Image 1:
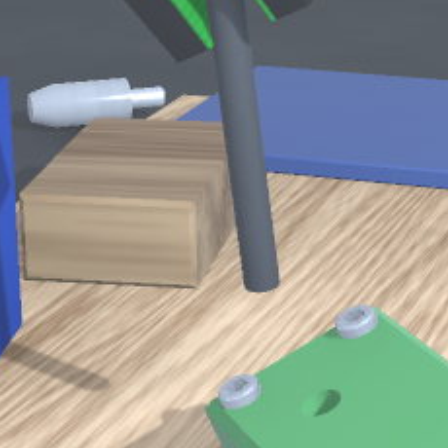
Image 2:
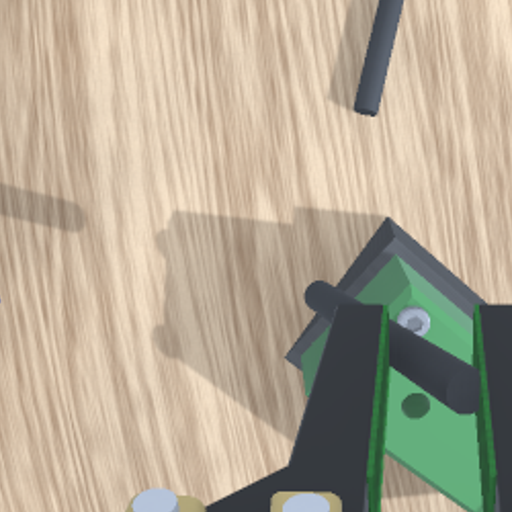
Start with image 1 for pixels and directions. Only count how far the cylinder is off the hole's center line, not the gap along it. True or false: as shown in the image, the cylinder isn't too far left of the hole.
False
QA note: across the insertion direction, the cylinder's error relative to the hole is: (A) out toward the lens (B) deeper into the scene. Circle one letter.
B
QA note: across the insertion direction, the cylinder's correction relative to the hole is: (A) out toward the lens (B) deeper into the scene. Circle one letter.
A
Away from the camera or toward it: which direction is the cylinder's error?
Away from the camera.
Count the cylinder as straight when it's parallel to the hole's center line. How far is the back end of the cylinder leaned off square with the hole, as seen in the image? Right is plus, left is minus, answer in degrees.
15°
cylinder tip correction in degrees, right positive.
15
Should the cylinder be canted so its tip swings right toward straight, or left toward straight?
Right
